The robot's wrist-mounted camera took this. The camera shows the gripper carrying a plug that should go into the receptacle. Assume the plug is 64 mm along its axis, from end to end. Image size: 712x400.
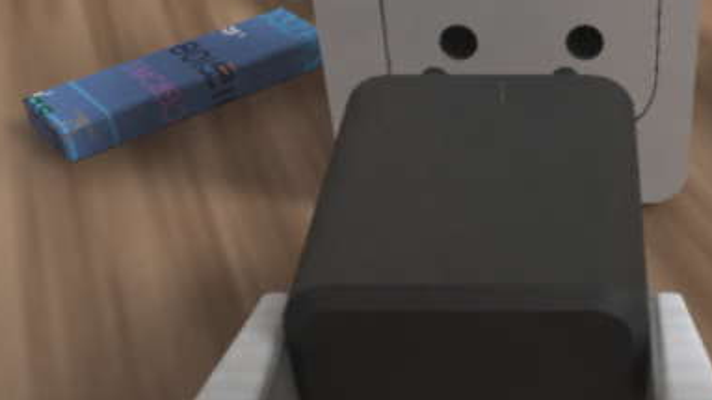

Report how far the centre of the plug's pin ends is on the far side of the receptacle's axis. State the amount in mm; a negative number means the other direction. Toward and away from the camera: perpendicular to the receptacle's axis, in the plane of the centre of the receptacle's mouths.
2.0
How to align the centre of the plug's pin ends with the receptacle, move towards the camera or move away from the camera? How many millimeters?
towards, 2.0 mm
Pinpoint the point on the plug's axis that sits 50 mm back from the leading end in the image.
[477, 294]
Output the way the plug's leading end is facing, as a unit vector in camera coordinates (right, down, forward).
[0.00, -0.66, 0.75]
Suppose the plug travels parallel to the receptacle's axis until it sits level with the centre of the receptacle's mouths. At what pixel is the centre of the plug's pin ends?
[503, 52]
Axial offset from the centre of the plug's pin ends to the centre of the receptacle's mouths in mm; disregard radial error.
8.0 mm
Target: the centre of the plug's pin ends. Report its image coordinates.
[500, 78]
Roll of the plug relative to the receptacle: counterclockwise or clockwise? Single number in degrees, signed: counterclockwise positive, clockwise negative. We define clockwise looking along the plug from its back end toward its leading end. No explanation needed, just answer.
0
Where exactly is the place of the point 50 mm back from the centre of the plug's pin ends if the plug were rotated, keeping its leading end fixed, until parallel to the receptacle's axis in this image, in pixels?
[477, 294]
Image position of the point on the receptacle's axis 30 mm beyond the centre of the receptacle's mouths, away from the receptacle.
[513, 149]
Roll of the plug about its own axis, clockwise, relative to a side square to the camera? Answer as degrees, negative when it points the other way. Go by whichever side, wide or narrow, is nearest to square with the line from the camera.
-8
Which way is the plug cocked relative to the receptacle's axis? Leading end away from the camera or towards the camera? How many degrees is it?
0 deg
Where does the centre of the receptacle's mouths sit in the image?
[521, 42]
